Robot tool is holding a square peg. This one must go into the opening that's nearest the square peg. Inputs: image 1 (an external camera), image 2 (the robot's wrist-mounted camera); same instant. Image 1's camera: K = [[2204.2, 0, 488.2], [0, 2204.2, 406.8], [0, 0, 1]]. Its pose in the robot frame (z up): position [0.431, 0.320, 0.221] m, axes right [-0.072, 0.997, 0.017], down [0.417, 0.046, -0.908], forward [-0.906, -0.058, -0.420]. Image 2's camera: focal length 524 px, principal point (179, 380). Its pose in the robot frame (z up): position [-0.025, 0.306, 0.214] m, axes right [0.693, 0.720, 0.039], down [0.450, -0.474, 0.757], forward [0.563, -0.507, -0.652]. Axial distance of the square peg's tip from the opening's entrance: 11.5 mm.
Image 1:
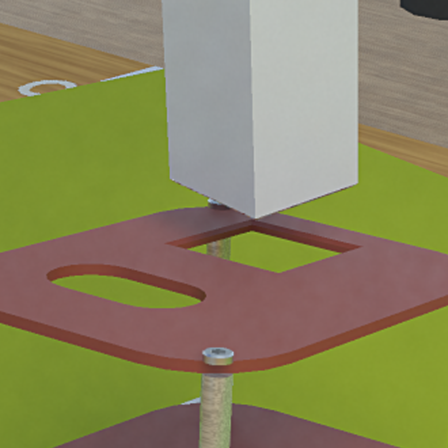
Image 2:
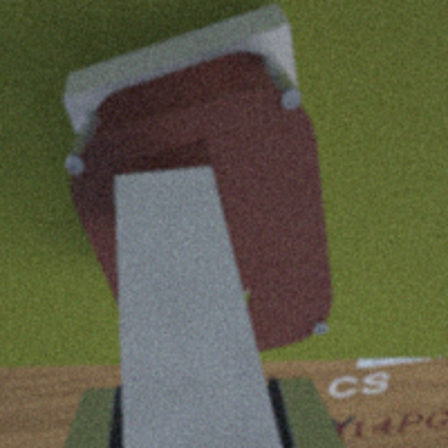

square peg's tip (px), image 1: (264, 184)
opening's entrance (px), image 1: (264, 245)
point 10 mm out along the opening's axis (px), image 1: (267, 194)
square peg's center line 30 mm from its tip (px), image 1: (260, 34)
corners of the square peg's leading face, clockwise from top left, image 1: (176, 182), (271, 151), (351, 186), (256, 220)
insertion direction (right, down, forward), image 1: [-0.08, 0.94, 0.33]
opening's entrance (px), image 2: (171, 195)
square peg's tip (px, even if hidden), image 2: (166, 211)
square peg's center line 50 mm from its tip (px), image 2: (184, 341)
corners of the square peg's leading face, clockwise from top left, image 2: (118, 176), (207, 167), (208, 242), (129, 250)
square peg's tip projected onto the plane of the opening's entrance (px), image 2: (166, 194)
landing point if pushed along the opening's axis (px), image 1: (261, 243)

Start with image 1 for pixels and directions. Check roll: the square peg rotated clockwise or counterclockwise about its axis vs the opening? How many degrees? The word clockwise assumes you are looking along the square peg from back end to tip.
clockwise, 13 degrees

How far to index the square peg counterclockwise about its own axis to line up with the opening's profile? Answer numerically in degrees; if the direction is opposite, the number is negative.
13

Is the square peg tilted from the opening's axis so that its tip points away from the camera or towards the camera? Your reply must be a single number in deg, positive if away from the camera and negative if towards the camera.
9

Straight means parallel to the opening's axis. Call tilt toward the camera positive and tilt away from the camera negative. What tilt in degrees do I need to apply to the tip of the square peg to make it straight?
+9°

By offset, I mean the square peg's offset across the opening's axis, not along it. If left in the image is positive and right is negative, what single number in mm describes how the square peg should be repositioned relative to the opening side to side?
-0.7 mm

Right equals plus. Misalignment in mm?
-0.7 mm

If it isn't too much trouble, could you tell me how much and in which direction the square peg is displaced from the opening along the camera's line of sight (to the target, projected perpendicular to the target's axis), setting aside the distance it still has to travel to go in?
1.3 mm away from the camera

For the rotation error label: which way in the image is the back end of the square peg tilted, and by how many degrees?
Left, 4°

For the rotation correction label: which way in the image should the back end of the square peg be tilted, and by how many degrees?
Right, 4°
